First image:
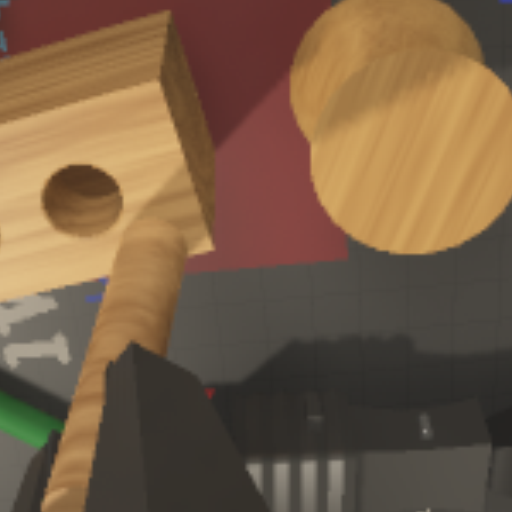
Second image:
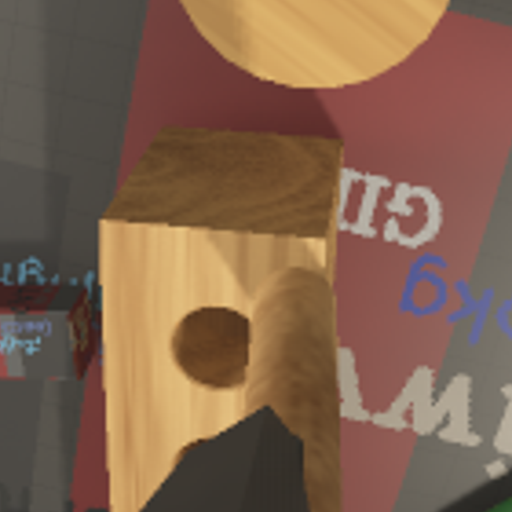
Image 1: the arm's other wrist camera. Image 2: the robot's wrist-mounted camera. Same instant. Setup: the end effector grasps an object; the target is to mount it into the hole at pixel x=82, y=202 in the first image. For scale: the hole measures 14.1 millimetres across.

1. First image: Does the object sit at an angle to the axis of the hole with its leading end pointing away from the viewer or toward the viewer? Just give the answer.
toward

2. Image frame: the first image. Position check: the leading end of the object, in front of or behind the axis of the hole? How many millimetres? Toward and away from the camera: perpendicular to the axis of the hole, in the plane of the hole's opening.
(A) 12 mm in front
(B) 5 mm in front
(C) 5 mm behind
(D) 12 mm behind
C

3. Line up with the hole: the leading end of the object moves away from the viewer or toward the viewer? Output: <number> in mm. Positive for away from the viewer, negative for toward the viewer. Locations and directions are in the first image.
-5

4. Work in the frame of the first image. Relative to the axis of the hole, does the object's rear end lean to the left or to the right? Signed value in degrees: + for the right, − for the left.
-3

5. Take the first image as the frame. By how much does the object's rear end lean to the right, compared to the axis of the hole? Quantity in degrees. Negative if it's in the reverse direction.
-3

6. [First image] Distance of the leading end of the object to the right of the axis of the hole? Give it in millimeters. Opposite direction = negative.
14

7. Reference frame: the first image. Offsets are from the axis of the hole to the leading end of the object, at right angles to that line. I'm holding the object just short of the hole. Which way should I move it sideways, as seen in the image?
Left.
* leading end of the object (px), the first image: [153, 247]
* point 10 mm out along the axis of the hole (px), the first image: [75, 228]
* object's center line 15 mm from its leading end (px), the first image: [140, 299]
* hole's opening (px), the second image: [217, 349]
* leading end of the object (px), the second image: [294, 302]
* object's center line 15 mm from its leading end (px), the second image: [293, 365]
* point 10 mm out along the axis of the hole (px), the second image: [206, 383]
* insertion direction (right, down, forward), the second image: [0.09, -0.39, 0.92]
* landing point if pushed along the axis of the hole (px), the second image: [295, 299]
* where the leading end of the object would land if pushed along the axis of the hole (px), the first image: [153, 244]

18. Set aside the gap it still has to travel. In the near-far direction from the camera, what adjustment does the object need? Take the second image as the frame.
Move it farther from the camera.

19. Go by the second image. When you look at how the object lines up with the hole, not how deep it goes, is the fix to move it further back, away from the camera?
Yes

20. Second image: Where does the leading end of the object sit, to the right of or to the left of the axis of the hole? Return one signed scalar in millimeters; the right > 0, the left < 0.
9

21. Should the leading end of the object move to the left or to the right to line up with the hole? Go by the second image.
left
